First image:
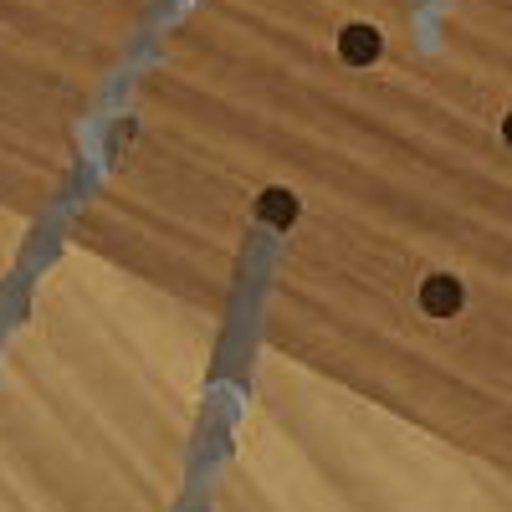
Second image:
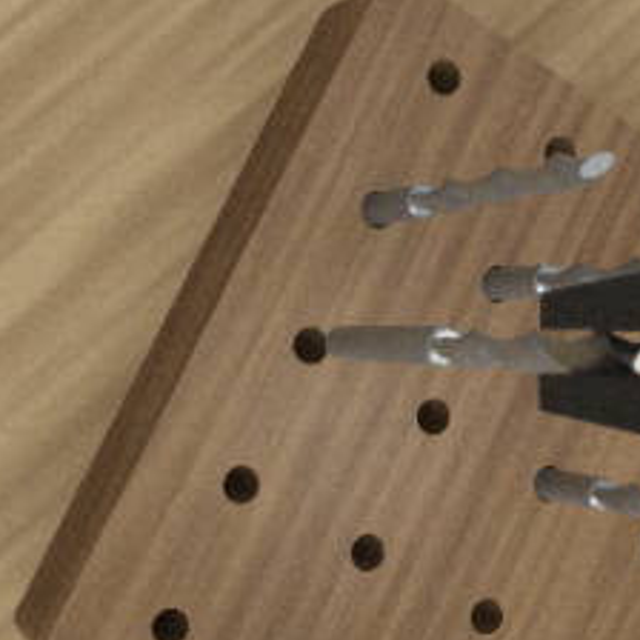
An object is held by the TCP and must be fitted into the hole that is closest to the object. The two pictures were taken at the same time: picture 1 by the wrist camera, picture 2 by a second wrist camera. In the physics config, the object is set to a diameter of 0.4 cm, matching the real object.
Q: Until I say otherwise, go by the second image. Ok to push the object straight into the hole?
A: Not yet. Move the object 0.5 mm towards the camera. Then push it straight in.
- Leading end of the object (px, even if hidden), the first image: [262, 239]
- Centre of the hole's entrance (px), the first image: [276, 208]
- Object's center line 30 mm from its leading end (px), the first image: [214, 437]
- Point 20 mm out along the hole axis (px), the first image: [247, 313]
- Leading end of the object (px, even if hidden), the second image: [340, 342]
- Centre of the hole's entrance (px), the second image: [310, 345]
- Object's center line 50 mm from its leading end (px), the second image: [588, 352]
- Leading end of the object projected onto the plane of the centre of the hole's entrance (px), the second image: [314, 342]
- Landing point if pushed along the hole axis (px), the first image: [272, 203]
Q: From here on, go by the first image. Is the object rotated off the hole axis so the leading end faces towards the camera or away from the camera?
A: Towards
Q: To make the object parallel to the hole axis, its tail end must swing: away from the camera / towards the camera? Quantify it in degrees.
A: Towards, 2°
